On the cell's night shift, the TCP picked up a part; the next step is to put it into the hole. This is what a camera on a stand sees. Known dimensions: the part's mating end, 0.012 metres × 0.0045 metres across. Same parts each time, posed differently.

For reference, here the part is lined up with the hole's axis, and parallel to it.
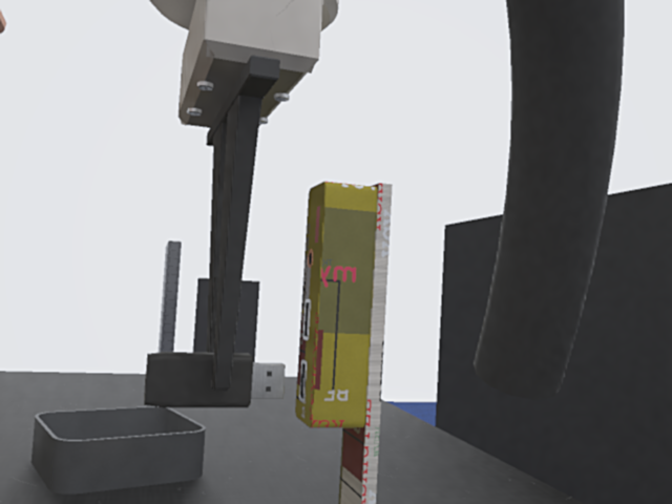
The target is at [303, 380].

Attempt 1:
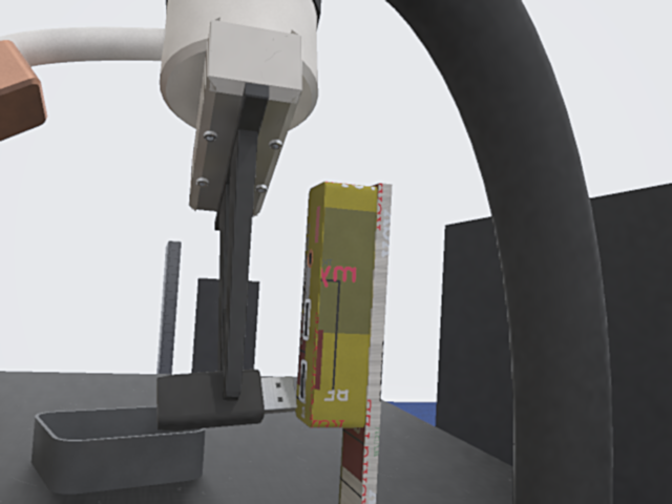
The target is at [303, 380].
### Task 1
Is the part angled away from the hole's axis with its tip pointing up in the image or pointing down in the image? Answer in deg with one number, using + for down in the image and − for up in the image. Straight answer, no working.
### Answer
-4.3
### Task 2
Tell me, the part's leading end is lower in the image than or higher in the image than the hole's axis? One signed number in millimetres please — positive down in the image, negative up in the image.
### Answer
4.5
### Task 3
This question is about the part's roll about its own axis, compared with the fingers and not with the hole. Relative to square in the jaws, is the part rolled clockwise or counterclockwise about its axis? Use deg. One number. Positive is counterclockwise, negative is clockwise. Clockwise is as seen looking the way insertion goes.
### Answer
8.0
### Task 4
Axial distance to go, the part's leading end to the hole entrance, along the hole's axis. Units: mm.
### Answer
3.1 mm

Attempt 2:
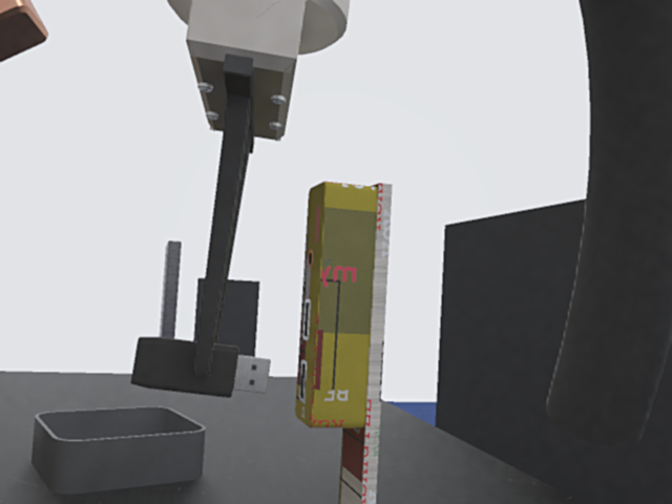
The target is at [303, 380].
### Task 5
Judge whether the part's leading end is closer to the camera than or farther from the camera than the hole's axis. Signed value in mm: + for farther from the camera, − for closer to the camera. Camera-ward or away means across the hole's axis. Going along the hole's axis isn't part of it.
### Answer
5.3
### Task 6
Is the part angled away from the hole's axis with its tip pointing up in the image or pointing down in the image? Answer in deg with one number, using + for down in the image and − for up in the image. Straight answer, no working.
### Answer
6.0
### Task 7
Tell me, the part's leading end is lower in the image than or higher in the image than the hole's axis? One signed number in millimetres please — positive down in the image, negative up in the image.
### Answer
-1.5
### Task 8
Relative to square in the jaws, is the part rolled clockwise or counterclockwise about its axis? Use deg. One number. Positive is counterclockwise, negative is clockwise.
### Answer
0.0
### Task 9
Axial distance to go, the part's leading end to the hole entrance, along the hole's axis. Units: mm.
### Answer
11.4 mm

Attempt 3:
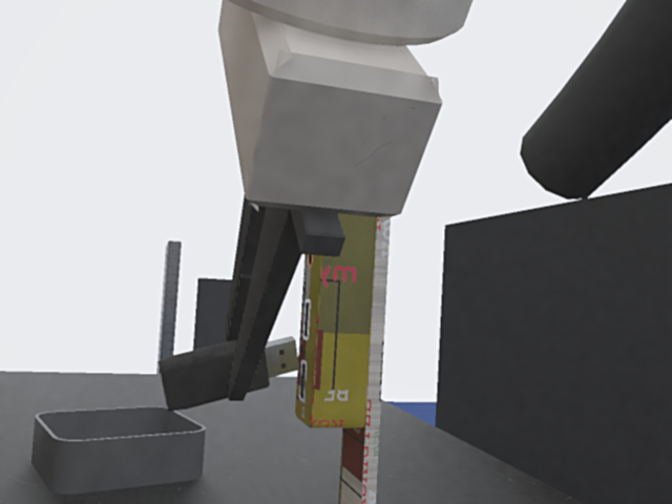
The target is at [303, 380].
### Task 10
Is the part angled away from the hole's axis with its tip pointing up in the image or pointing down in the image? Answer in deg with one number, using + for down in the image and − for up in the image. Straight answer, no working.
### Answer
-15.1
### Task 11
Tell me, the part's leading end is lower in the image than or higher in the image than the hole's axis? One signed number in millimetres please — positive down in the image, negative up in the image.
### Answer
-9.9
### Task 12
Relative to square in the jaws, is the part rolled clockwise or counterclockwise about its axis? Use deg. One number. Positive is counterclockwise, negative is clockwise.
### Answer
24.5
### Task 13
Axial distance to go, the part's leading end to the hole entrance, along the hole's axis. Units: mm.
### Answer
3.1 mm

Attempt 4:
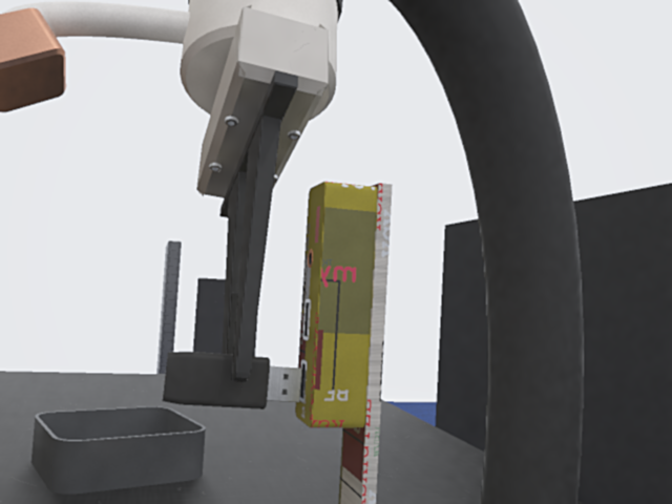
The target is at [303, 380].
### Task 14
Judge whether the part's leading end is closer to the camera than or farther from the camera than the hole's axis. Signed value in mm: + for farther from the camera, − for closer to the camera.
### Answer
0.7
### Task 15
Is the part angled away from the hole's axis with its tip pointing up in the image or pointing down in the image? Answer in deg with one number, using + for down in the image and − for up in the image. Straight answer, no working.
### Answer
3.0
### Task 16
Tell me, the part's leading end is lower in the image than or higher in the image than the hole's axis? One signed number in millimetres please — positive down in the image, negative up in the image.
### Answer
1.5
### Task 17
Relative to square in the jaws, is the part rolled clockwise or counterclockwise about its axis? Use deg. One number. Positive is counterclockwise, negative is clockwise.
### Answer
-16.6
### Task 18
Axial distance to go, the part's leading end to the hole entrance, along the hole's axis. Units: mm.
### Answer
1.0 mm

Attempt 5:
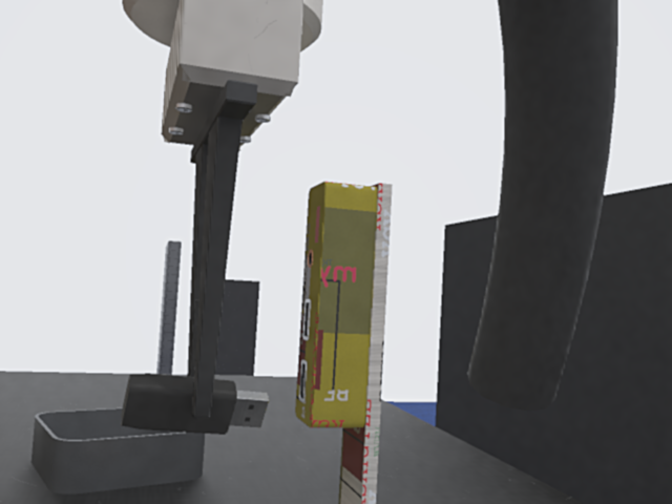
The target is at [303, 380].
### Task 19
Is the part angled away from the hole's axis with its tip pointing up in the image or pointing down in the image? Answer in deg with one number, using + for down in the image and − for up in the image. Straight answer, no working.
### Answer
4.4
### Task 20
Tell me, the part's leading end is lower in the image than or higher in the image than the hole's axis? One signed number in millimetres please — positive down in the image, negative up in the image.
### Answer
10.3
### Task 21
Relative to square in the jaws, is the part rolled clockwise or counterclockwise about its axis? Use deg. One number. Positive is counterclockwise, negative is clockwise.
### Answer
-27.2
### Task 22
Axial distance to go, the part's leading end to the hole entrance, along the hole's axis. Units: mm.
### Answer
13.5 mm

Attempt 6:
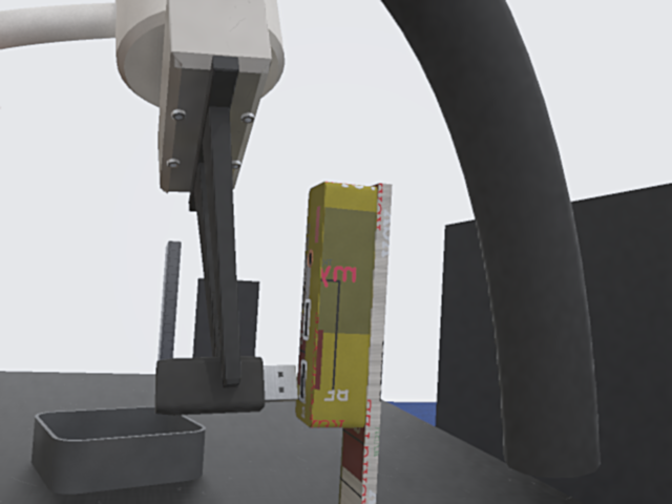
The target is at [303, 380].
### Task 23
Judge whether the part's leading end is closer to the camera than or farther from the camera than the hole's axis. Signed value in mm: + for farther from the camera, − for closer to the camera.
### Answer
-5.2
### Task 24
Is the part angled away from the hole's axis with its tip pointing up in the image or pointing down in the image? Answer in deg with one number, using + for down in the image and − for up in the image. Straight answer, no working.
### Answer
-2.2
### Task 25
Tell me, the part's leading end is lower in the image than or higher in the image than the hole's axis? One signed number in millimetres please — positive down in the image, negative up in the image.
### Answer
0.8
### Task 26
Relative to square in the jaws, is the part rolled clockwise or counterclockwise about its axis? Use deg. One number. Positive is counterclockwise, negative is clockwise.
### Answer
0.0
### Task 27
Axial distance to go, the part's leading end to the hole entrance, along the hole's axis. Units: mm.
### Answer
4.2 mm

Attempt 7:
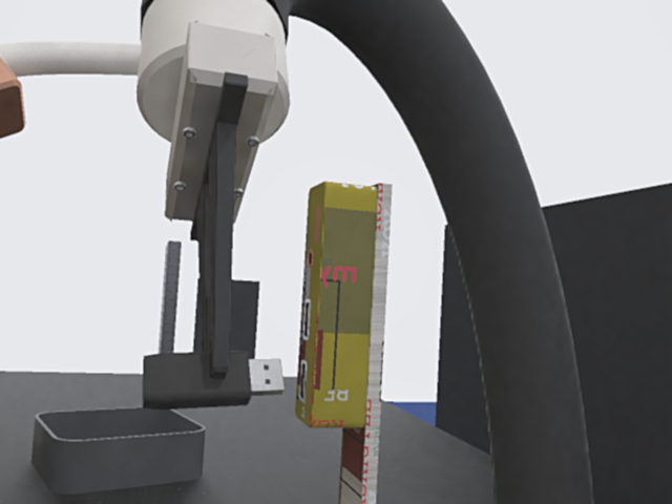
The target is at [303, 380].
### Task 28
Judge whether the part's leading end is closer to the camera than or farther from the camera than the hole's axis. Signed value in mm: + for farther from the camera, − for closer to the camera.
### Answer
-1.1
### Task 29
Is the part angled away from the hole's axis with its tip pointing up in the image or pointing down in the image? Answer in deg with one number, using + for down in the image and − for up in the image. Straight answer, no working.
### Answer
-2.9
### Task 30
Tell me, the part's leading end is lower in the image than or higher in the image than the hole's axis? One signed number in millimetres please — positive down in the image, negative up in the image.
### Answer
-1.5
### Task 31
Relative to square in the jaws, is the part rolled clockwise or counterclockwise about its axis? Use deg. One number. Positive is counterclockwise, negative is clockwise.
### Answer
1.1
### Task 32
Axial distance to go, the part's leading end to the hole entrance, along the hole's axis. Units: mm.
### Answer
8.2 mm
